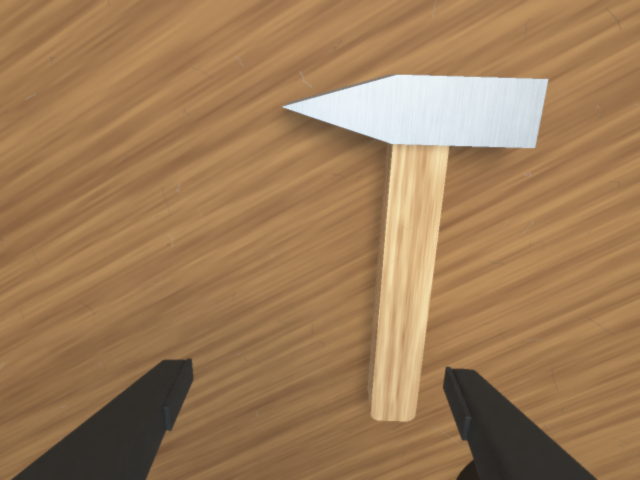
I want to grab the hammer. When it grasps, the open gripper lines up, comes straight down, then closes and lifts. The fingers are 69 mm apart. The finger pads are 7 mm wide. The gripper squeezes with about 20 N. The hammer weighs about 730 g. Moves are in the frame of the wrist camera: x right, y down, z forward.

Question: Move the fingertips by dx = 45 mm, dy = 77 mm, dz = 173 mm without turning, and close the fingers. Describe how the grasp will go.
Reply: The fingers miss it, and close on air.

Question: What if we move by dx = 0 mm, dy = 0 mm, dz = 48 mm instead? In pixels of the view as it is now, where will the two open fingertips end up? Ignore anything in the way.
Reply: (229, 333) and (410, 338)

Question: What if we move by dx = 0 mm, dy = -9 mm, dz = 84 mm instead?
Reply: (244, 296) and (393, 301)

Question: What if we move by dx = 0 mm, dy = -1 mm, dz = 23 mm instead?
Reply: (211, 345) and (423, 352)

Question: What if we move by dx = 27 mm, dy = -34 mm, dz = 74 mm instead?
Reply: (302, 243) and (460, 248)
